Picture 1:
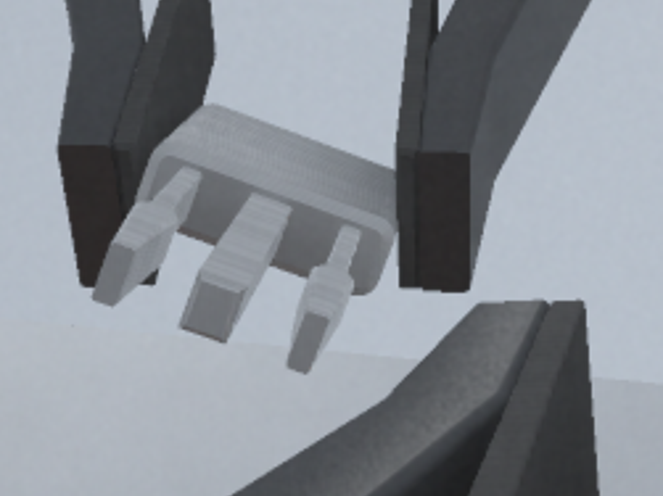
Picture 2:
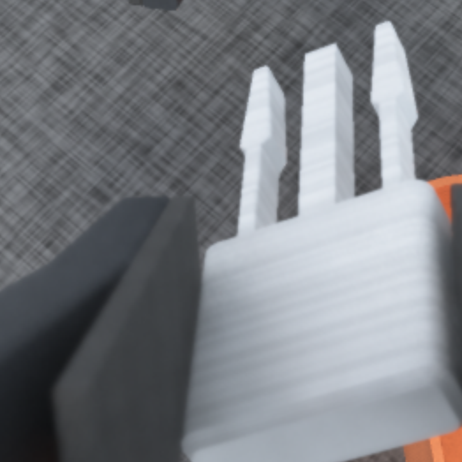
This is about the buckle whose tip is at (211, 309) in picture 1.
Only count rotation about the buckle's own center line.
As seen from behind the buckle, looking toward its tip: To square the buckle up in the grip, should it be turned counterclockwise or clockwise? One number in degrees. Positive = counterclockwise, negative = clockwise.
-20
